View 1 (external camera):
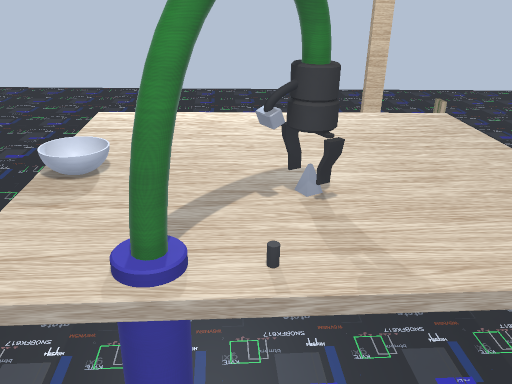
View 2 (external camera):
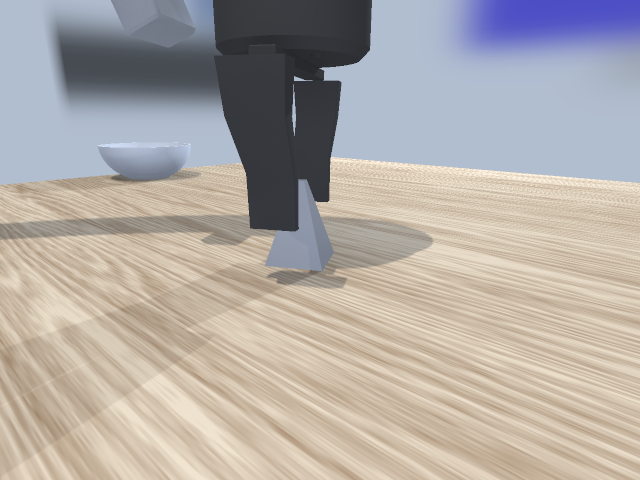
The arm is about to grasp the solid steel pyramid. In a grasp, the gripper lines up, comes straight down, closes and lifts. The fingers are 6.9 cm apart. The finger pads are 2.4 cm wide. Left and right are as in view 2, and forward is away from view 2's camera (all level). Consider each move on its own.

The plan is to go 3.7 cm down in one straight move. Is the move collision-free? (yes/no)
no

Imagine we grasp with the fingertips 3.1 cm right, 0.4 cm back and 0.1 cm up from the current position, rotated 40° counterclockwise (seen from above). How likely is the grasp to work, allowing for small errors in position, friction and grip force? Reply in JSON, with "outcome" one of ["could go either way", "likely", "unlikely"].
{"outcome": "unlikely"}

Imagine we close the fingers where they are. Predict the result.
It's held firmly, and lifts cleanly.

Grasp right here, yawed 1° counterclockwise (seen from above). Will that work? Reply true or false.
true

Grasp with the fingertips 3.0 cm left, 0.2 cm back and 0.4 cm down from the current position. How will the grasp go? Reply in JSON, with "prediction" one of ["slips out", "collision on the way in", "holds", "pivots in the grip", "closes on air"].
{"prediction": "closes on air"}

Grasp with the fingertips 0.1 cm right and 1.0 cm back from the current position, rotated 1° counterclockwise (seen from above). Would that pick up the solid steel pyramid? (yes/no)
yes

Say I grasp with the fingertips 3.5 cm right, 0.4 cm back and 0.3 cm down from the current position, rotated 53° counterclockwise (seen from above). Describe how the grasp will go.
A finger catches its edge, and pushes it aside.

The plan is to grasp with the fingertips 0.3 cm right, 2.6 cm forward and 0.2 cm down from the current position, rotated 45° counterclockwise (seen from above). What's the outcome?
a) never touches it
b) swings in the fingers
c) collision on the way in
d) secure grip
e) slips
e

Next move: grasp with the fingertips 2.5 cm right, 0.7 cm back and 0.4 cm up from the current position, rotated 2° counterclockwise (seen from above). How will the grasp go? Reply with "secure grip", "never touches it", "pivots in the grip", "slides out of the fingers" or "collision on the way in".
never touches it

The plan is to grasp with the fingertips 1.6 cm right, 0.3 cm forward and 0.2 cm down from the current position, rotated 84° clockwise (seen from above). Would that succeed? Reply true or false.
true
